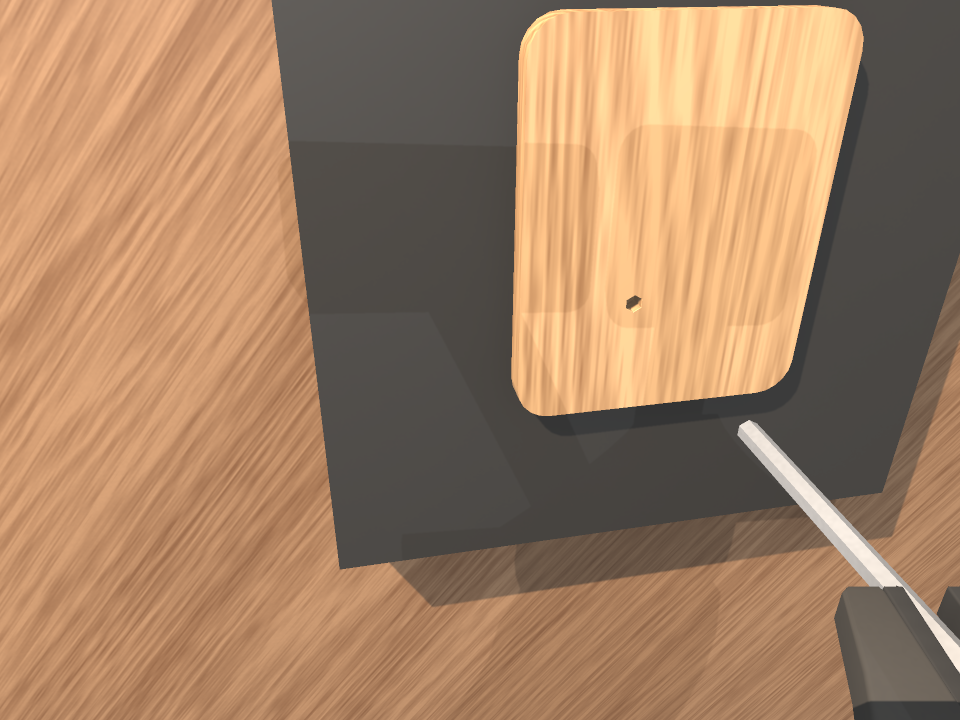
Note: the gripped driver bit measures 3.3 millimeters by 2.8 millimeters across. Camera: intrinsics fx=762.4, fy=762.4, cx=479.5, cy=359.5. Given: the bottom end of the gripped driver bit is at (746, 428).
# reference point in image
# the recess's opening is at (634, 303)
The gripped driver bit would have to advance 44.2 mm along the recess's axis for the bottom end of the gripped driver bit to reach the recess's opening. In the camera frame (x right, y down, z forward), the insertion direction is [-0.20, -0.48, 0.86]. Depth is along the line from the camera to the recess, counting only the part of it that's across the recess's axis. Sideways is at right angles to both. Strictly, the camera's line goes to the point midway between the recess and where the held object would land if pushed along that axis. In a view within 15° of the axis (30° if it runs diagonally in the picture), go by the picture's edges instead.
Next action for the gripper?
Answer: It's lined up and straight, so push it straight in.

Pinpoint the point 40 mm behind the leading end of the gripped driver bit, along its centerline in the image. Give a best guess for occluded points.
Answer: (941, 644)

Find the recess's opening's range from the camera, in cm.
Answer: 15.3 cm

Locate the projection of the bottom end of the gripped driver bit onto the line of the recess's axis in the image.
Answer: (746, 428)

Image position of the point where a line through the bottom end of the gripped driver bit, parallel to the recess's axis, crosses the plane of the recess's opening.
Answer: (634, 304)
